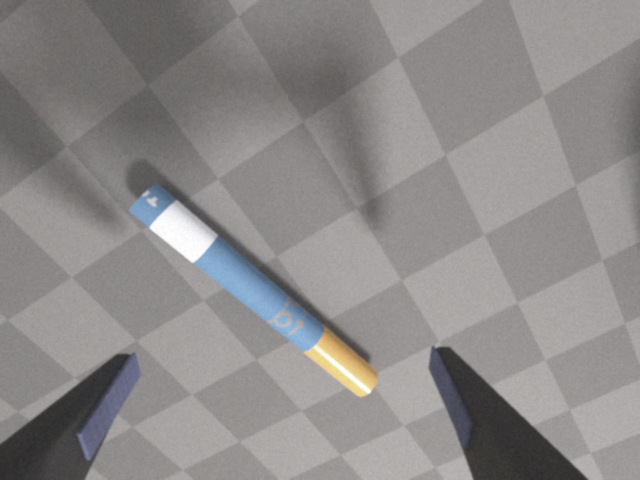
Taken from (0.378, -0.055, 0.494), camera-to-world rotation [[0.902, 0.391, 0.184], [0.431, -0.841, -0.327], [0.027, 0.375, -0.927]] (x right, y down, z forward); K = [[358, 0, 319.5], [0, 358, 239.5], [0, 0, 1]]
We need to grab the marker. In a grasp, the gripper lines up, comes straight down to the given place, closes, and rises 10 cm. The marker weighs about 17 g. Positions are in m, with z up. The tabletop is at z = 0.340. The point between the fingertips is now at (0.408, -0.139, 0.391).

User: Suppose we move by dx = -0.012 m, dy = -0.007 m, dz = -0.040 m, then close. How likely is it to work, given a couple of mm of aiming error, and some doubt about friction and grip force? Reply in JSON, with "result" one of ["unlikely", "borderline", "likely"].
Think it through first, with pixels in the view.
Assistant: Open fingertips: (147, 306) and (373, 301)
Their height above the table: 0.011 m
Way in: clear.
The fingers overlap it by 0.005 m from their tips.
They meet a corner or a slope.
That's too steep for friction to hold.
Answer: {"result": "unlikely"}

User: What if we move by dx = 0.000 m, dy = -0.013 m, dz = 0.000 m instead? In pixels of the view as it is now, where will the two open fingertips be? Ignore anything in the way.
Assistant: (129, 388) and (411, 381)

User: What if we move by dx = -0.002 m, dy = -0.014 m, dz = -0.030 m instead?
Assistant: (155, 336) and (388, 331)

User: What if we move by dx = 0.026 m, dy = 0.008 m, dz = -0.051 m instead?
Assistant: (241, 297) and (450, 293)

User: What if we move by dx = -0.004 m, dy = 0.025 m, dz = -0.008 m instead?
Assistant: (156, 291) and (450, 286)

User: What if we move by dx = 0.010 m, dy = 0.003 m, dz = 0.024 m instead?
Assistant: (138, 424) and (487, 415)
